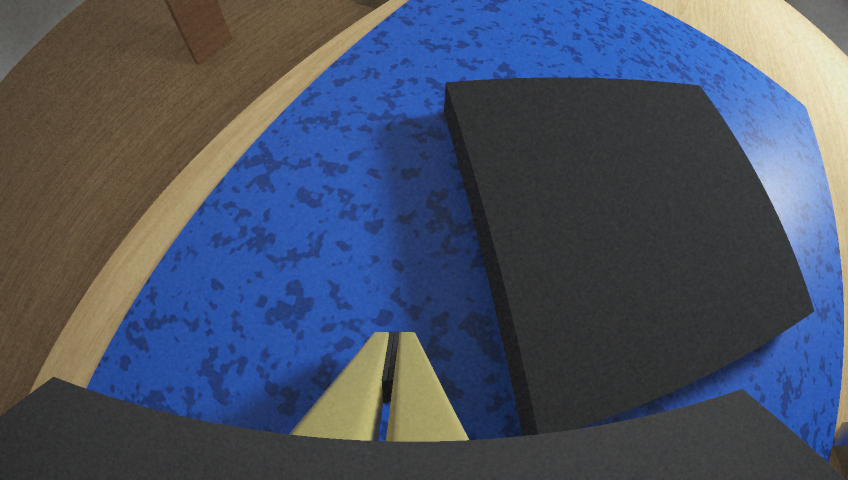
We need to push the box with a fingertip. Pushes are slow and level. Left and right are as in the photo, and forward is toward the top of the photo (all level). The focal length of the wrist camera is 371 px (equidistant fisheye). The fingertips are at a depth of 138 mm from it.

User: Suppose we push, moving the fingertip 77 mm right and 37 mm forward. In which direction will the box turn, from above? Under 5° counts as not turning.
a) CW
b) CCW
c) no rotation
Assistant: c

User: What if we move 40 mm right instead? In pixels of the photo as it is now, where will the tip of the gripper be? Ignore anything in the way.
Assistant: (499, 340)

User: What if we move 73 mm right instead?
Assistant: (576, 336)

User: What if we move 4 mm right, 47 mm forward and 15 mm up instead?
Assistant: (405, 215)
